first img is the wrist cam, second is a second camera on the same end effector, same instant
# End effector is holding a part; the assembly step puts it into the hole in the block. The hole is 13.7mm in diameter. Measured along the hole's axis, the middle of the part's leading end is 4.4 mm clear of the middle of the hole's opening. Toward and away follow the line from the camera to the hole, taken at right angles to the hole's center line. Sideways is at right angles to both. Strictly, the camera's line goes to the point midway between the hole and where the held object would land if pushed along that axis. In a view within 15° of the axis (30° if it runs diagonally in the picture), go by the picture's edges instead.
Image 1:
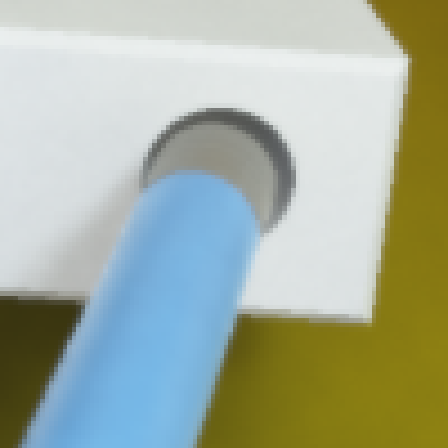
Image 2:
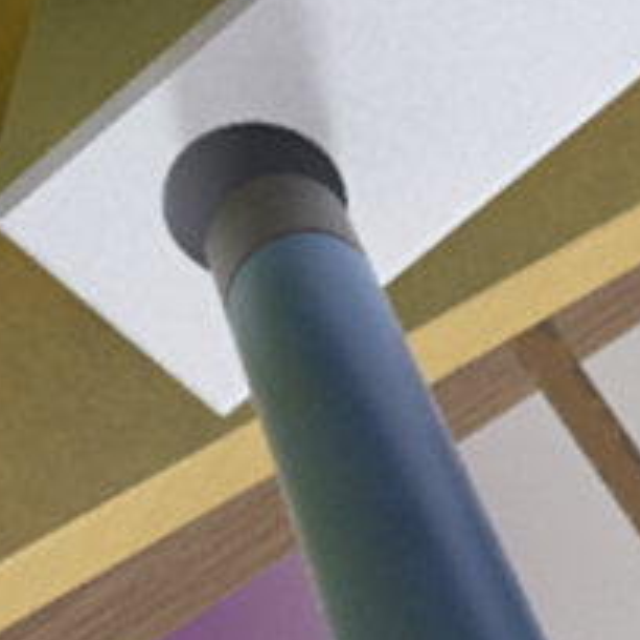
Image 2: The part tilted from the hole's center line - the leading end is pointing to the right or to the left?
left
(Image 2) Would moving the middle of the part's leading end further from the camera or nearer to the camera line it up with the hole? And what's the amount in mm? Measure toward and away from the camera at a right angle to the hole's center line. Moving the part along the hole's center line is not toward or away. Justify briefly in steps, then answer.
Image 2: leading end at [278, 239], hole at [254, 203]
Image 1: leading end at [215, 178], hole at [217, 180]
Let g be the gap along the axis, d the offset away from image 2's camera, and s the offset to the right in image 2
s ≈ 2.0 mm
In image 2 it looks 2.4 mm out along the axis: 0.5 g + 0.86 d - 0.01 s = 2.4
In image 1 it looks -0.1 mm across the axis (right is positive): 0.98 d - 0.19 s = -0.1
Solving: g = 4.3 mm, d = 0.3 mm
So: 0.3 mm nearer
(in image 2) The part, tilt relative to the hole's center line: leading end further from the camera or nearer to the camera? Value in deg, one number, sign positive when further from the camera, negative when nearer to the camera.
13
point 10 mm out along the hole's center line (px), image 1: [235, 220]
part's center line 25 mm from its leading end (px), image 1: [174, 281]
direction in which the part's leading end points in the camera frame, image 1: [0.26, -0.25, 0.93]
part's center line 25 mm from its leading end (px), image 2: [327, 364]
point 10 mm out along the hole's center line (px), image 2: [246, 274]
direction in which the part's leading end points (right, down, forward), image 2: [-0.27, -0.26, 0.93]
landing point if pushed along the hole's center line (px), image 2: [281, 209]
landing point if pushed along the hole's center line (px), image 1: [208, 161]
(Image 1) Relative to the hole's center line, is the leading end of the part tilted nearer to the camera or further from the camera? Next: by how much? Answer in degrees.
7 deg further
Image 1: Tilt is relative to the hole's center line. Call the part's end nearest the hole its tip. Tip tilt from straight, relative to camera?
7° away from the camera.
